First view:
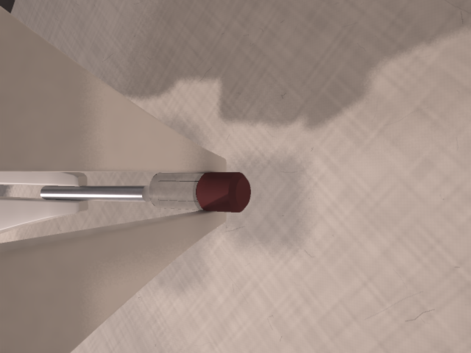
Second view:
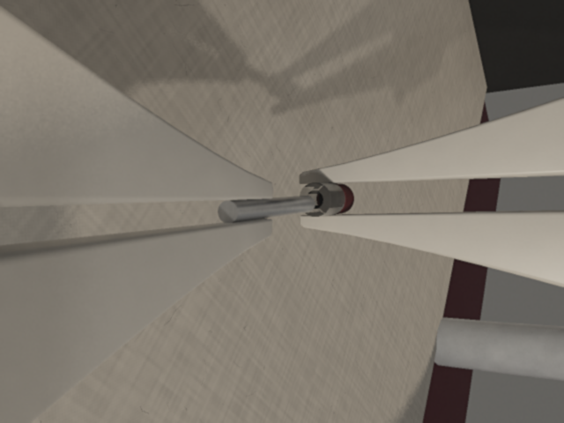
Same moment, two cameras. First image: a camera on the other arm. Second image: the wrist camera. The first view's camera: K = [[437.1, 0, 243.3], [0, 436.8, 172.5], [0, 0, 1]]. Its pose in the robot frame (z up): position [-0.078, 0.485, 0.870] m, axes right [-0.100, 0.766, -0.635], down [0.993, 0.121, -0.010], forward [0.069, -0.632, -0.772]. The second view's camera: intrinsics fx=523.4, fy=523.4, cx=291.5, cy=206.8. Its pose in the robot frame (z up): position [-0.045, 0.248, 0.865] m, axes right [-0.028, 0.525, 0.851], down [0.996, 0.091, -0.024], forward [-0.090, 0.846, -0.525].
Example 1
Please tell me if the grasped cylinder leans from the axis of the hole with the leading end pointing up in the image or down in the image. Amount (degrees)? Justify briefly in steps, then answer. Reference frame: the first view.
Leading end at x=147, y=193
30 mm back along its center line: x=79, y=193
If it were straight, that would be at x=79, y=191
The difference has a component of 1.4 px down in the image
At about 3.01 px/mm, that's 1.4 / 3.01 = 0.5 mm
Its back end leans asin(0.5 / 30) = 1° that way, so its leading end points up in the image
=> up, 1 deg
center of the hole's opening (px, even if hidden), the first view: x=160, y=190
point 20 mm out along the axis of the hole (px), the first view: x=111, y=189
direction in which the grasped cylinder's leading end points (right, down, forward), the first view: [0.86, -0.02, -0.51]
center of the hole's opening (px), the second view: x=314, y=199
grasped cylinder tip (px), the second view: x=307, y=203
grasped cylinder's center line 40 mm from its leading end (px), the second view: x=244, y=210
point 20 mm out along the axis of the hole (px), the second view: x=289, y=200
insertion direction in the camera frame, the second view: [0.37, -0.03, 0.93]
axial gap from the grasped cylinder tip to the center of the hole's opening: 5.3 mm
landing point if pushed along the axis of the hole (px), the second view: x=313, y=203
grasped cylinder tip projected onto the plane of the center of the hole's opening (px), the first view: x=161, y=194
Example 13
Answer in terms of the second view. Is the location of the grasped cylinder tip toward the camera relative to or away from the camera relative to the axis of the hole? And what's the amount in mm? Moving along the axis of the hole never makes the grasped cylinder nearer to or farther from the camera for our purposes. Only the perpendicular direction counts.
away, 0.4 mm
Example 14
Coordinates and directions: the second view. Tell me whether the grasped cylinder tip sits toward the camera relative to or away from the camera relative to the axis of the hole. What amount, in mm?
away, 0.4 mm
